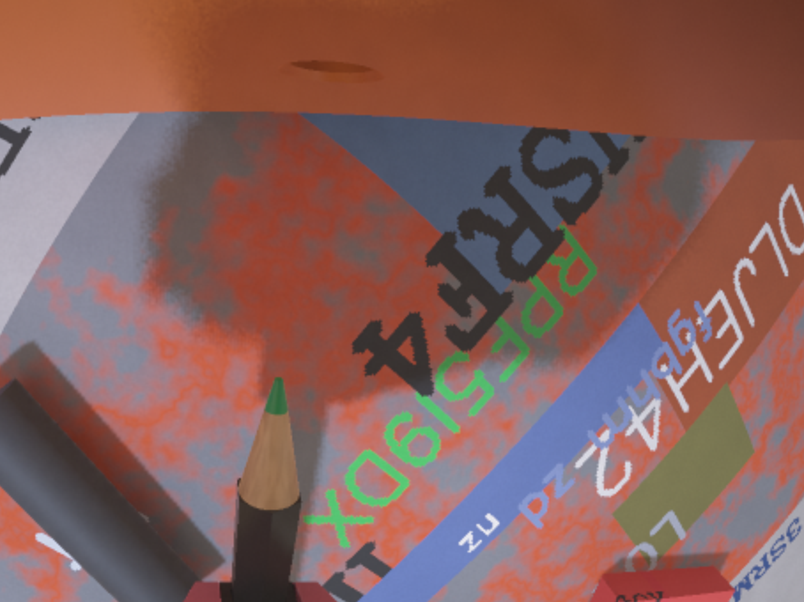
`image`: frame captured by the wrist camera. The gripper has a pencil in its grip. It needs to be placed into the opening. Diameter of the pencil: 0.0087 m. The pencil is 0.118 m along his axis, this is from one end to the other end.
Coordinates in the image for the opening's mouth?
(331, 72)
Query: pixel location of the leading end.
(278, 378)
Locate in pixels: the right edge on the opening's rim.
(375, 76)
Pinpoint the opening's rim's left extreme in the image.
(287, 69)
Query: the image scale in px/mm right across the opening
9.6
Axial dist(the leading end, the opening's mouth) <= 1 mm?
No
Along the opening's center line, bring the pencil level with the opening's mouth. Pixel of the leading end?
(291, 57)
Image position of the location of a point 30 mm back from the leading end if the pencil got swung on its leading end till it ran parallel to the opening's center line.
(260, 595)
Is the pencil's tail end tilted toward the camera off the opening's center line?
No
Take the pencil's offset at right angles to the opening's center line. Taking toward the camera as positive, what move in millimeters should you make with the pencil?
-6.3 mm
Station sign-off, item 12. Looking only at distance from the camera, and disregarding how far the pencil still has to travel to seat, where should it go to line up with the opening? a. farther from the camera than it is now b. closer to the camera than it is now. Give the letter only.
a
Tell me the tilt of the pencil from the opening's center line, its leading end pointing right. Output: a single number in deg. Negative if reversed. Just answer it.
1
